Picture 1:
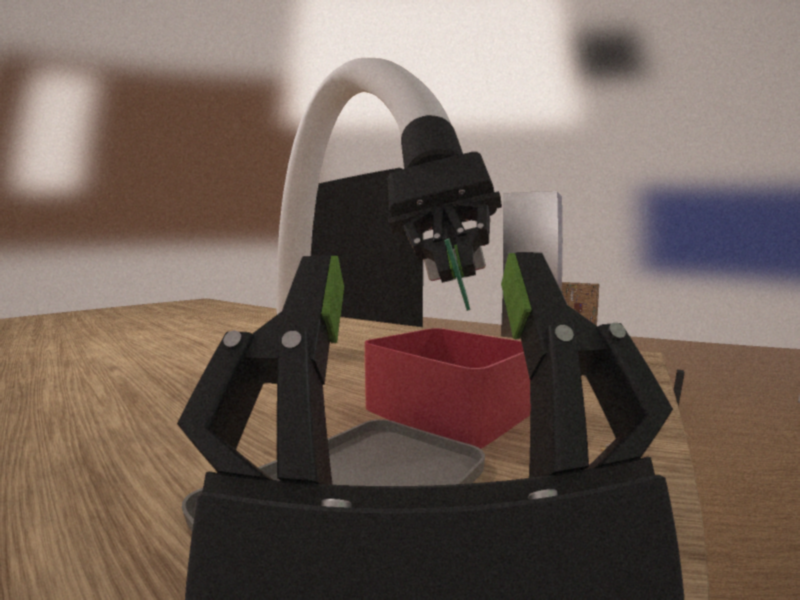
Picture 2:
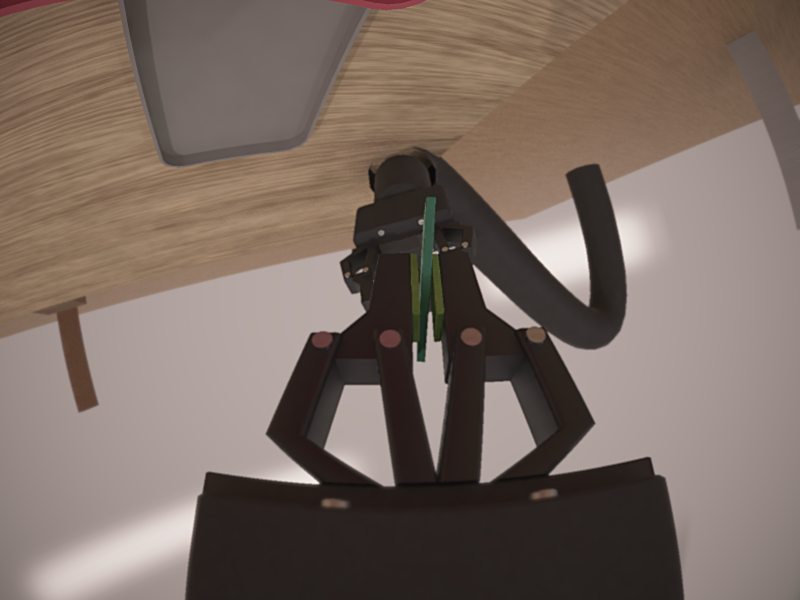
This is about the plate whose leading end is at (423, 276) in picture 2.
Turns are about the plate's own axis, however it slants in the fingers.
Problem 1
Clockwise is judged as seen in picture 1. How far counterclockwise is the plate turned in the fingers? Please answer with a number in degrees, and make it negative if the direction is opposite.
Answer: 5
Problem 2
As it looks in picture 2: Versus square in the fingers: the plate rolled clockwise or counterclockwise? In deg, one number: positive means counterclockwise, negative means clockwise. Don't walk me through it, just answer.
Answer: -5
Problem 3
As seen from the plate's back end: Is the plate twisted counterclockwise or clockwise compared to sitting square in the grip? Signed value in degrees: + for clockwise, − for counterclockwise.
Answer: 5
